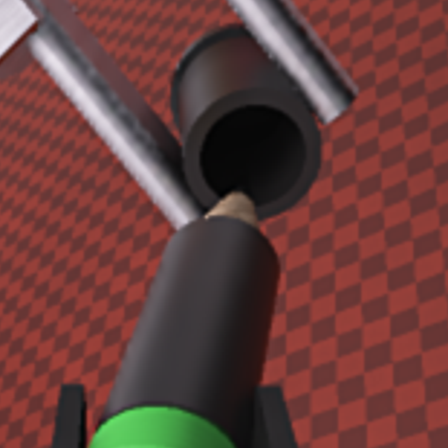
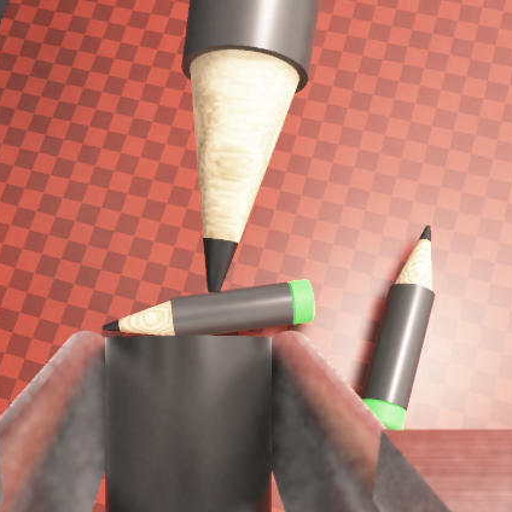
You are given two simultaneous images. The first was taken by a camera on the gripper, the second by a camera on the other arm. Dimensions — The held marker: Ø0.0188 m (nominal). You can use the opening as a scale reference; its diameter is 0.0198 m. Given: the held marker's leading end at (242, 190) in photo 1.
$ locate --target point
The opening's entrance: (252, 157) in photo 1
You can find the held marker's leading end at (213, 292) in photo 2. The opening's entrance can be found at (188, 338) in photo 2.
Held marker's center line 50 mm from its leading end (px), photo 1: (204, 327)
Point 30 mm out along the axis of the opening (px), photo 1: (269, 228)
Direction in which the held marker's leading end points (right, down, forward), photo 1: [0.20, -0.57, 0.80]
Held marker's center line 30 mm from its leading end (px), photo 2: (241, 91)
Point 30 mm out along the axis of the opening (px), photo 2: (188, 145)
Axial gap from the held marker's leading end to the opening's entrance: 7 mm
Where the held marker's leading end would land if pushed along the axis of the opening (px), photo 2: (213, 338)
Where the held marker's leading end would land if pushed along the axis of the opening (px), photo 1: (239, 174)
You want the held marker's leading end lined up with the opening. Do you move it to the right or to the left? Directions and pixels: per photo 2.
Left
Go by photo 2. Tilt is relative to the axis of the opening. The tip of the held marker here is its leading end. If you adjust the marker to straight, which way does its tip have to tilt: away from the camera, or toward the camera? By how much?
Toward the camera, 8 degrees
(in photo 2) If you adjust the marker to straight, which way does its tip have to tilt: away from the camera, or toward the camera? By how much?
Toward the camera, 8 degrees
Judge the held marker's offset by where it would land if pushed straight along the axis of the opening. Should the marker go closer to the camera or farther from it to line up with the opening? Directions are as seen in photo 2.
Closer
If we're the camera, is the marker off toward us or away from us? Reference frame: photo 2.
away from us
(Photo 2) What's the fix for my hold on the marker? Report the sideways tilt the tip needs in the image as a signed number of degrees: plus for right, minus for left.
8°
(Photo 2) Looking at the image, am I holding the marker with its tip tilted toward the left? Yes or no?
Yes
